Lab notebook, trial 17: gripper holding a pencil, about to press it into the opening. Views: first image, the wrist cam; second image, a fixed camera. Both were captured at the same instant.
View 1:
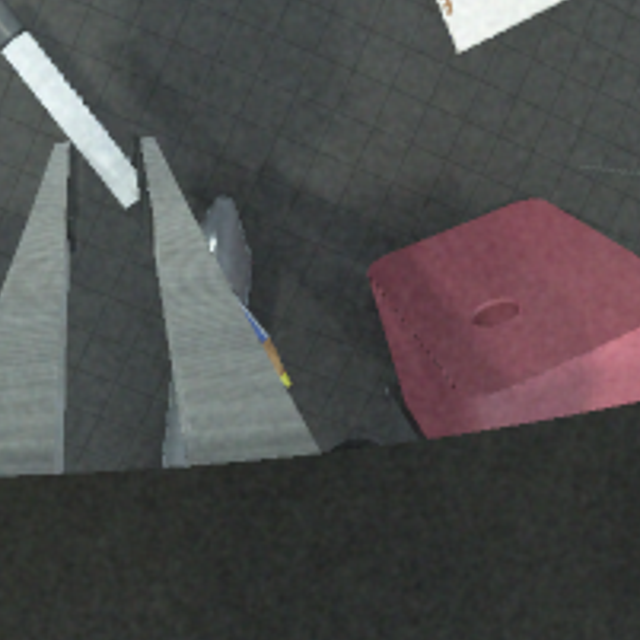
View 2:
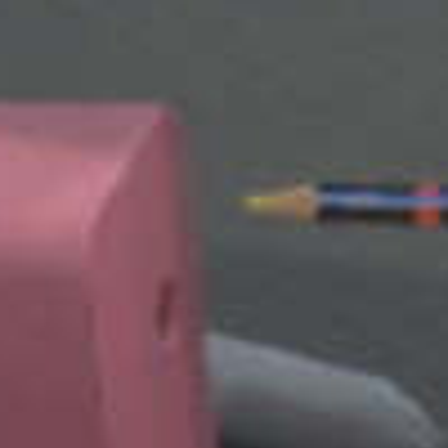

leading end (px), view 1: (289, 385)
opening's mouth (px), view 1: (495, 311)
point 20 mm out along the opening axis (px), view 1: (472, 223)
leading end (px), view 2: (244, 203)
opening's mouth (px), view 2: (167, 312)
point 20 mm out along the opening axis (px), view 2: (299, 315)
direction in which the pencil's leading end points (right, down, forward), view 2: [-0.98, -0.02, -0.19]
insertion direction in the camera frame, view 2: [-0.99, -0.01, 0.17]
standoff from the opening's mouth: 0.3 mm
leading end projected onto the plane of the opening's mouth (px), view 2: (243, 203)
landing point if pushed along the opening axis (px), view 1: (289, 386)

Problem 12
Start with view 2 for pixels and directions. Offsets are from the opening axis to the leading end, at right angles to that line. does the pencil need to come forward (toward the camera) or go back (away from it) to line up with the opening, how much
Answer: forward, 40.5 mm

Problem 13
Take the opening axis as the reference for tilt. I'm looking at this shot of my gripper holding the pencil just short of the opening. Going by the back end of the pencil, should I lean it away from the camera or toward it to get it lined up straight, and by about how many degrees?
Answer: Toward the camera, 21°

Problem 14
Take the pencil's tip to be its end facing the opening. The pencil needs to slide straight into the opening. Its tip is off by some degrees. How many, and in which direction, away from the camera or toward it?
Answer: 21 degrees, toward the camera.
